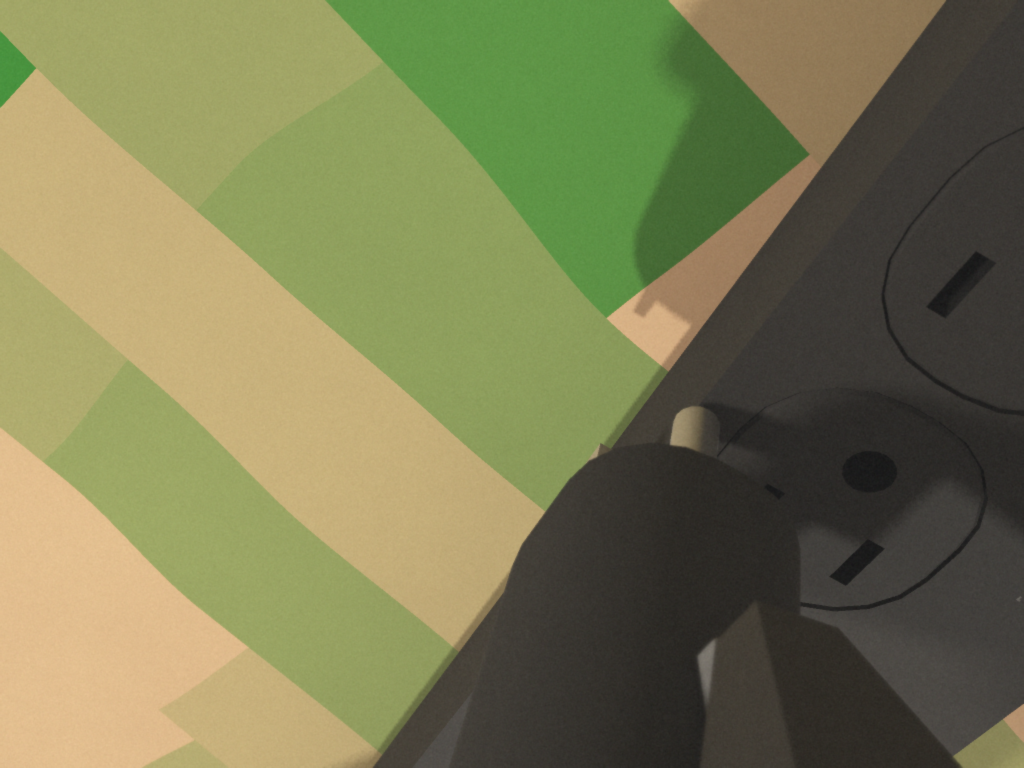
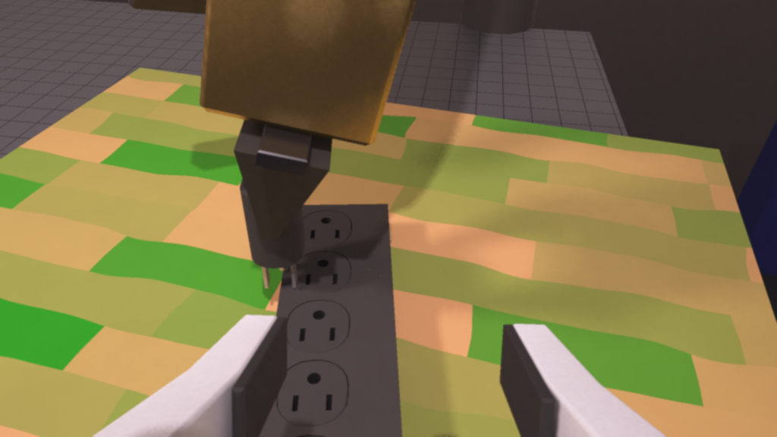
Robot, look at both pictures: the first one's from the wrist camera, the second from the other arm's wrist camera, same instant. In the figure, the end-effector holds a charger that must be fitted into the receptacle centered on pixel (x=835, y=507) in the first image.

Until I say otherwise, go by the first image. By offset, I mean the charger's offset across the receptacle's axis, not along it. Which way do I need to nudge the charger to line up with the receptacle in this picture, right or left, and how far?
Right, 18.0 mm

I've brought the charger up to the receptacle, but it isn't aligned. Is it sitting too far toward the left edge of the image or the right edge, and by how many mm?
The left edge, 18.0 mm

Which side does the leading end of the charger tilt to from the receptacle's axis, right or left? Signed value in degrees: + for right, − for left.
-1

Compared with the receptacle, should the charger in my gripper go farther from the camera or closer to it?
It should go farther from the camera.

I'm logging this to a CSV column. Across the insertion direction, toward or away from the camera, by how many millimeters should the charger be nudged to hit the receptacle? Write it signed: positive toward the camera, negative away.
-5.0

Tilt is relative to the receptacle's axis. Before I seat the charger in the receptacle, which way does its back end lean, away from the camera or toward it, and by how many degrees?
Toward the camera, by 2 degrees.

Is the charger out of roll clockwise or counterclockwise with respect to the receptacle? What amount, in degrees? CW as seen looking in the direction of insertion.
0°
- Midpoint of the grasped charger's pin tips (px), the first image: (667, 460)
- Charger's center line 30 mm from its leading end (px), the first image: (634, 663)
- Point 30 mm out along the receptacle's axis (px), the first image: (835, 729)
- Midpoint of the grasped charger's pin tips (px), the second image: (282, 276)
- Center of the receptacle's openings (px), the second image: (322, 271)
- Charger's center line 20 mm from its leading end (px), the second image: (278, 243)
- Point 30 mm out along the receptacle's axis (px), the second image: (318, 222)
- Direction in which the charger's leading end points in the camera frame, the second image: [-0.01, 0.80, 0.59]
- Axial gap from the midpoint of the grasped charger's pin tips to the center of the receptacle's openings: 1.4 mm
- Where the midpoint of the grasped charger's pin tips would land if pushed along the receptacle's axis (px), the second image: (283, 278)
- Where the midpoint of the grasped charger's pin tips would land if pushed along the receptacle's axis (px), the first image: (668, 452)
